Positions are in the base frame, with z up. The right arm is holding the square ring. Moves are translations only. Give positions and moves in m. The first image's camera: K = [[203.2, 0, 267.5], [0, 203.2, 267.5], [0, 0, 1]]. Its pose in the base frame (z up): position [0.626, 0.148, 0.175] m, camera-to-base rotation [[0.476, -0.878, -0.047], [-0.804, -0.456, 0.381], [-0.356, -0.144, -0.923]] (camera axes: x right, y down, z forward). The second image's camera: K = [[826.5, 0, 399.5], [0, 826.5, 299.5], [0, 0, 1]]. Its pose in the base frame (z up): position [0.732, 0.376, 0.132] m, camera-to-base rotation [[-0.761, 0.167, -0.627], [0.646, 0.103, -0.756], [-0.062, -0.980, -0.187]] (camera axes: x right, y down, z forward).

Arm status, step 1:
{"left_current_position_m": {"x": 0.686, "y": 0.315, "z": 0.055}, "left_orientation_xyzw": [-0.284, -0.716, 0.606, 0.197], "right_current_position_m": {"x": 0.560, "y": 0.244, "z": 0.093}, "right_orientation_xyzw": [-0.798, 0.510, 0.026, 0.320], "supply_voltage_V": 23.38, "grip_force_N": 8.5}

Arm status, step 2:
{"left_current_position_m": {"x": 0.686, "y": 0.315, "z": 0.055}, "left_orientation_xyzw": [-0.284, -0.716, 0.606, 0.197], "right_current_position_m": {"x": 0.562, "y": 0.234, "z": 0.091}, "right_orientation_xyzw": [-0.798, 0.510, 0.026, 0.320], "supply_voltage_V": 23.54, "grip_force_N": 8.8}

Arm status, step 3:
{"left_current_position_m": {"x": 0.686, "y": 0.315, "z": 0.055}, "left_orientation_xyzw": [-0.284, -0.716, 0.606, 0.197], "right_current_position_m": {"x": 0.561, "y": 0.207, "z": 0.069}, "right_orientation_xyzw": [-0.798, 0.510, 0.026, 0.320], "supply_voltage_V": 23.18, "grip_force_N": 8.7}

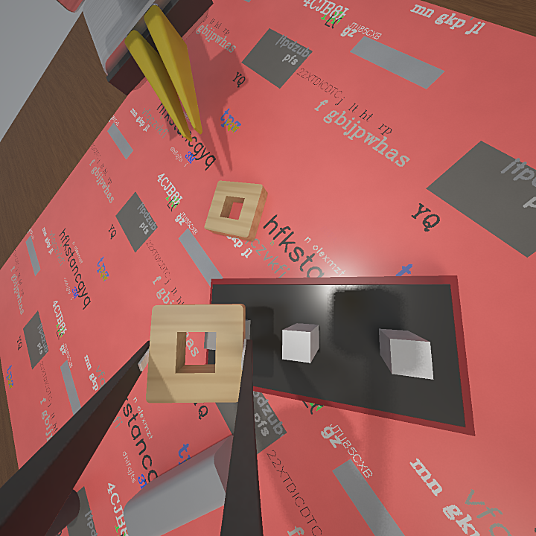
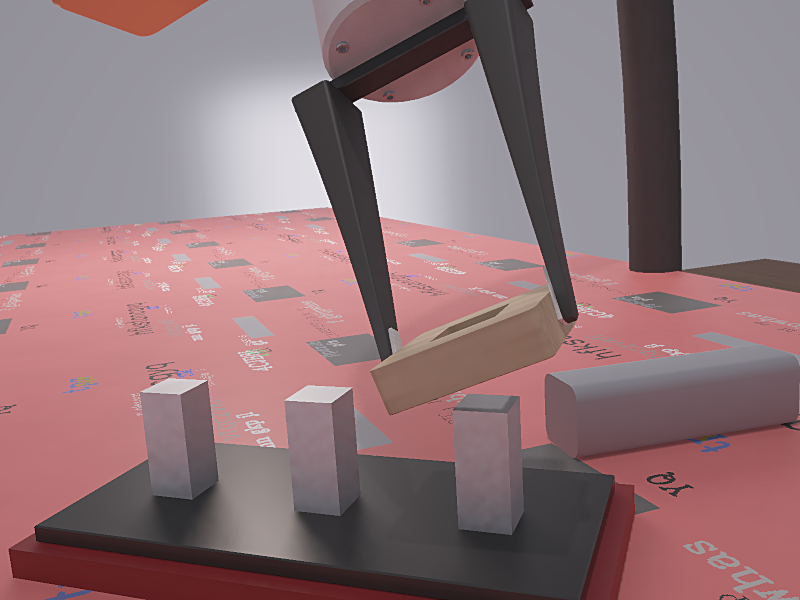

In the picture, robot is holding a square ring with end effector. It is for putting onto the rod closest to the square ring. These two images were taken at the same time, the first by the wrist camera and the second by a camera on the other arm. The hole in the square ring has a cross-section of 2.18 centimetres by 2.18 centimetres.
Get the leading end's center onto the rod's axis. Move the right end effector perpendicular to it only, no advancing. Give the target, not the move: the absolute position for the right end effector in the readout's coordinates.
{"x": 0.564, "y": 0.209, "z": 0.069}

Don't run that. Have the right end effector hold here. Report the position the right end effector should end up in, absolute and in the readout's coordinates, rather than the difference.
{"x": 0.561, "y": 0.207, "z": 0.069}

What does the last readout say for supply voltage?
23.18 V
